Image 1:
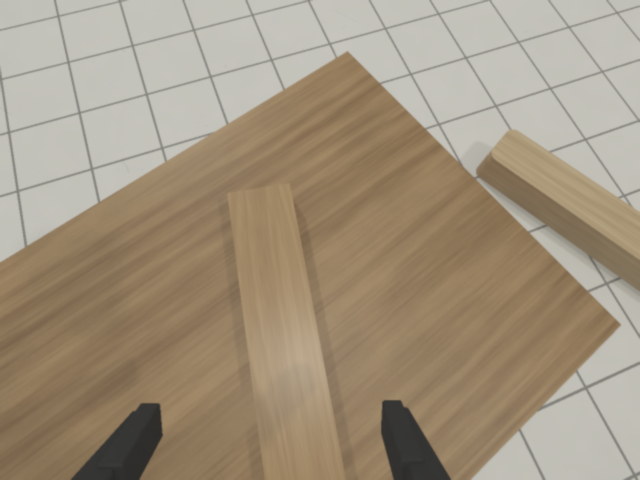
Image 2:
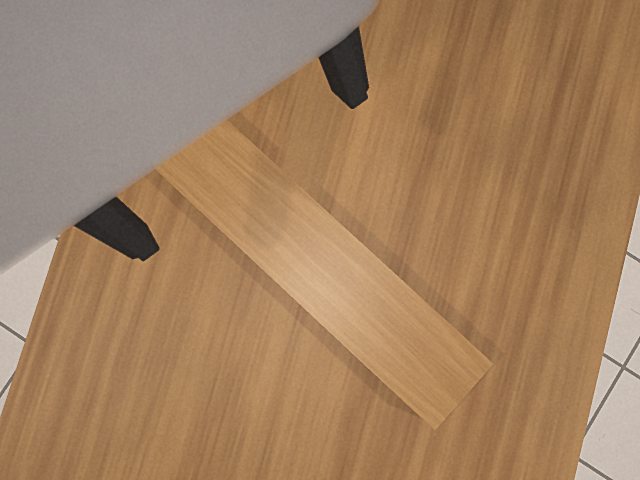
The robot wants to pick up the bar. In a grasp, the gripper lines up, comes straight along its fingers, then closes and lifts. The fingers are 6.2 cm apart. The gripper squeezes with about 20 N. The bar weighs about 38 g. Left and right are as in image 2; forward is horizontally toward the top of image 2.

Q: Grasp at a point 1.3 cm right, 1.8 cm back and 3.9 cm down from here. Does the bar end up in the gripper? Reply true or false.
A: false
